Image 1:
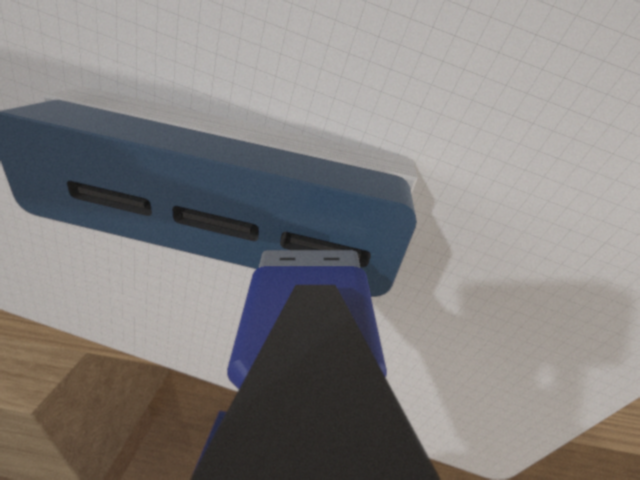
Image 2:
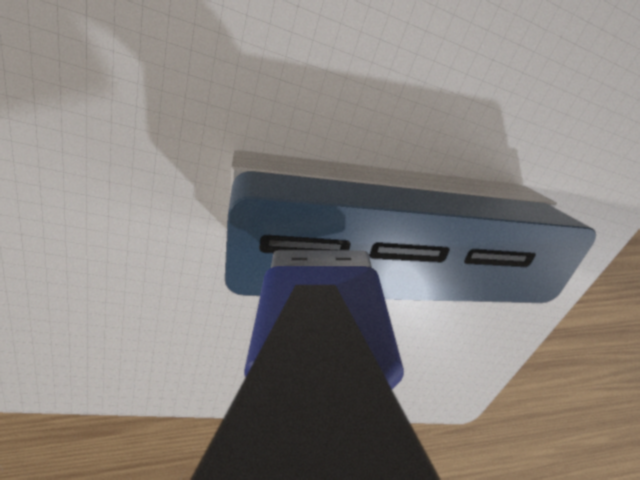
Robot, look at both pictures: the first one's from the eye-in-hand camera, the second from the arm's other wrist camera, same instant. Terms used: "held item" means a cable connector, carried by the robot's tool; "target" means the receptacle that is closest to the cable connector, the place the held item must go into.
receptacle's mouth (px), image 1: (324, 249)
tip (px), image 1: (309, 258)
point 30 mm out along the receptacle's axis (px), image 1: (310, 308)
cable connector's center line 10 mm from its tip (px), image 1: (309, 277)
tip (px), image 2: (321, 258)
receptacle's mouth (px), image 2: (306, 246)
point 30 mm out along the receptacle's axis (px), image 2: (320, 303)
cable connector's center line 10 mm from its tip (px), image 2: (321, 277)
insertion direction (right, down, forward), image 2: [-0.16, -0.50, 0.85]
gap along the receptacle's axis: 7.5 mm
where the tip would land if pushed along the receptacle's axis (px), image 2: (317, 247)
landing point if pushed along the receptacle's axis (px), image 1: (313, 246)

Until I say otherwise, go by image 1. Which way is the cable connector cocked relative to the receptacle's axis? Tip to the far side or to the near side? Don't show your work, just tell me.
far side

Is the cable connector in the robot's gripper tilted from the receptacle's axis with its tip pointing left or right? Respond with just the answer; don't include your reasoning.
left

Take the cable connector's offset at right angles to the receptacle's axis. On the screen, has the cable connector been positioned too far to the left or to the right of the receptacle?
It has been positioned too far to the left.

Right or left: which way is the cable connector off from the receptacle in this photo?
It's off to the left.

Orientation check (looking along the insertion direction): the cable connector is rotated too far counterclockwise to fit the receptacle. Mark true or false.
True

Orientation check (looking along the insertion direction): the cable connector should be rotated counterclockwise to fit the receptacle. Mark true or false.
False
